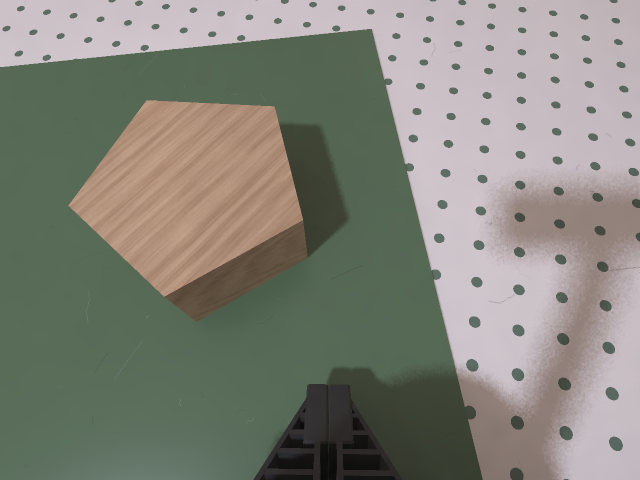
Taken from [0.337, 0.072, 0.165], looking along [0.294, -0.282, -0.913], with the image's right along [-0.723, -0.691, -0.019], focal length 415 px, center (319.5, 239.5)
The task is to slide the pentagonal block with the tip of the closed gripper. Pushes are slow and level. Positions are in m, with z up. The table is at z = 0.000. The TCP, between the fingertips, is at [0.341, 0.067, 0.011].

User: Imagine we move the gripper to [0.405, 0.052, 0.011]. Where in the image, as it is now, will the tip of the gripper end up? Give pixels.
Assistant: [237, 256]

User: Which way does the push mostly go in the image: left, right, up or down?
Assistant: up

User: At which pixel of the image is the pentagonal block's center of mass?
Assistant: [205, 203]

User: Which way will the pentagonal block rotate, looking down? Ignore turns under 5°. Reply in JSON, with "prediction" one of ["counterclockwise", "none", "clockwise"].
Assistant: {"prediction": "none"}

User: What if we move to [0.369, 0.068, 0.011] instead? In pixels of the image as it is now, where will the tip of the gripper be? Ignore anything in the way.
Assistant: [271, 350]
